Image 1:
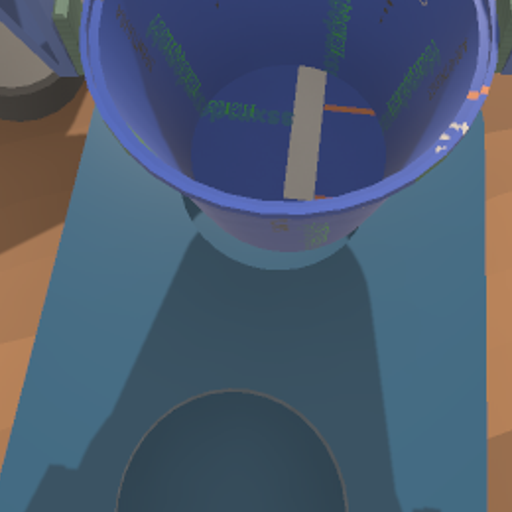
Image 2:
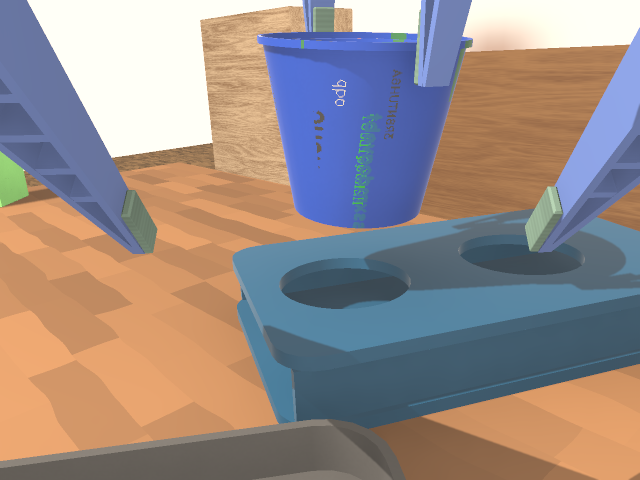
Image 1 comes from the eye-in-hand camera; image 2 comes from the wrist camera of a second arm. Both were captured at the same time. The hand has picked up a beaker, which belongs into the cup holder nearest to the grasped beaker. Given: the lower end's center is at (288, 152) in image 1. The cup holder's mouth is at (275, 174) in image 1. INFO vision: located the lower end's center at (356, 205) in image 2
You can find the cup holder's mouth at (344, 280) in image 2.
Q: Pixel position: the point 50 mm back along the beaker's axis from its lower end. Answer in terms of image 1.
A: (287, 26)
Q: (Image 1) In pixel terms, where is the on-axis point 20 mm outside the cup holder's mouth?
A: (283, 139)
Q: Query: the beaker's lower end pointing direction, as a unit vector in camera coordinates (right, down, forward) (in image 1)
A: [0.03, 0.49, 0.87]
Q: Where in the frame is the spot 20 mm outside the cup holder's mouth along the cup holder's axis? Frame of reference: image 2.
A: (343, 225)
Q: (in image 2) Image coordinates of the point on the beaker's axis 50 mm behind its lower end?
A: (363, 48)
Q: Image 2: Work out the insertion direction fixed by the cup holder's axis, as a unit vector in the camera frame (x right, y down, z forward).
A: [0.04, 0.95, 0.31]
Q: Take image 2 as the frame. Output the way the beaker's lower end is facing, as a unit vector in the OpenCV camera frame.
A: [-0.01, 0.92, 0.39]
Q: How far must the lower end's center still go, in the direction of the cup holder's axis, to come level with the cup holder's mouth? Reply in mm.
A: 26.2 mm
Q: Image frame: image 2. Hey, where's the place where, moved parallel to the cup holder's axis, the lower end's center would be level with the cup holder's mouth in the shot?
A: (358, 277)
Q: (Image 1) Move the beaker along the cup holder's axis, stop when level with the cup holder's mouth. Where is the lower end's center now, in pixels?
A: (277, 197)
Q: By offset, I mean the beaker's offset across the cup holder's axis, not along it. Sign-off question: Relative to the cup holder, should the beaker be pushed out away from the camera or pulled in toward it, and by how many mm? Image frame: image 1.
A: Out away from the camera, 5.4 mm
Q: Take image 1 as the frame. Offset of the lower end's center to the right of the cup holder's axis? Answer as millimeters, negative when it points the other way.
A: 1.5
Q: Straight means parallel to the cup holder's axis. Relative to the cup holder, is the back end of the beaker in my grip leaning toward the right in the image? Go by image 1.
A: No
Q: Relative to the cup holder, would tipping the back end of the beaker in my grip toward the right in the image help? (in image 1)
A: Yes
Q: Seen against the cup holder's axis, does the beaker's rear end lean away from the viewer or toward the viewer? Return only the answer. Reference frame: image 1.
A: toward
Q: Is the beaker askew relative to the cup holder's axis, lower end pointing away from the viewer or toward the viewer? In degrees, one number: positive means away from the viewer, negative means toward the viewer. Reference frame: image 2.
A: 5
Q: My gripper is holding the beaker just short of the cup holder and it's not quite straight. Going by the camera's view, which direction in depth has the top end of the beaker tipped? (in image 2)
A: Toward the camera
